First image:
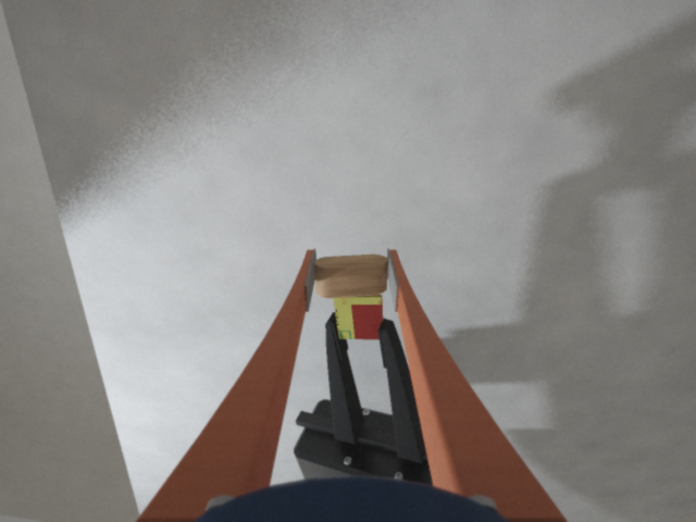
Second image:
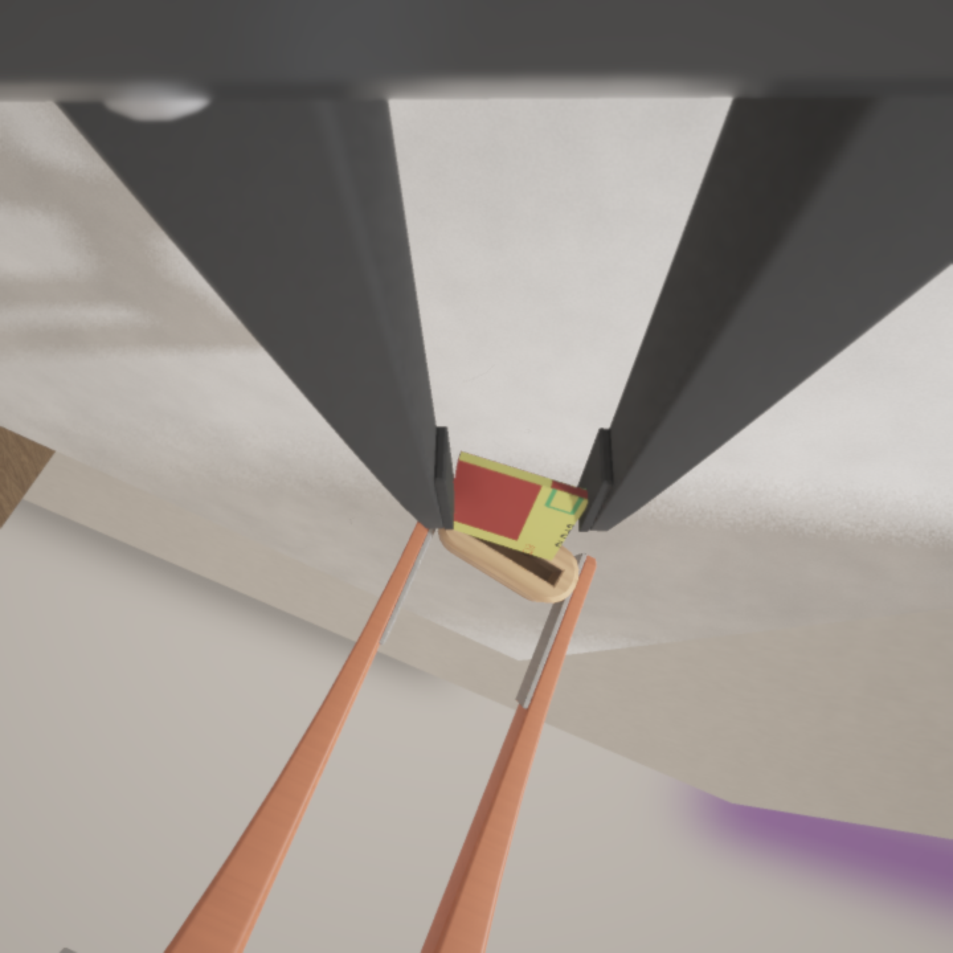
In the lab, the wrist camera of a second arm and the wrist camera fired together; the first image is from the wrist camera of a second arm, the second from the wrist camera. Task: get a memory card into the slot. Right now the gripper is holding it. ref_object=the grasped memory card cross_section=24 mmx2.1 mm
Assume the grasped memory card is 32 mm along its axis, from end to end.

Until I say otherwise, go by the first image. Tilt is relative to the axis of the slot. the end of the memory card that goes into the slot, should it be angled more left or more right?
right
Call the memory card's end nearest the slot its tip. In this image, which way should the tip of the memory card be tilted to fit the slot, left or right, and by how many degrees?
Right, 4 degrees
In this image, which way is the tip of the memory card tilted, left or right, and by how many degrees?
Left, 4 degrees
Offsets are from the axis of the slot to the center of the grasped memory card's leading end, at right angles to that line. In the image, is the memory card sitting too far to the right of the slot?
Yes
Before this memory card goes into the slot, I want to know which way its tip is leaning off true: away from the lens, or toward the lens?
Toward the lens
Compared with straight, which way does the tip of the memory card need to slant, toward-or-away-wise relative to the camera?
Away from the camera
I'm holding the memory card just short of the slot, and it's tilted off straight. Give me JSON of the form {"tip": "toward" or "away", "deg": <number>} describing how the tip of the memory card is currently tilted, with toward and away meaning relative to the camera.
{"tip": "toward", "deg": 16}
